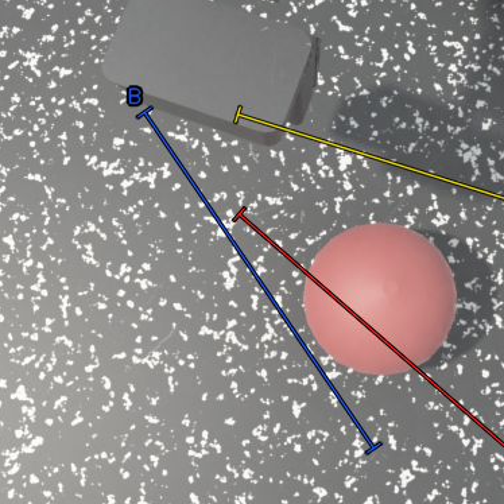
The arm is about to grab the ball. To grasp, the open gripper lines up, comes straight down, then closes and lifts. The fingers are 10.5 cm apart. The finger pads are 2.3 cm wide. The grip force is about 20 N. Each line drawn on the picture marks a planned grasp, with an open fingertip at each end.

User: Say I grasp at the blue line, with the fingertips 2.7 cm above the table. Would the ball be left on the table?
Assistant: Yes
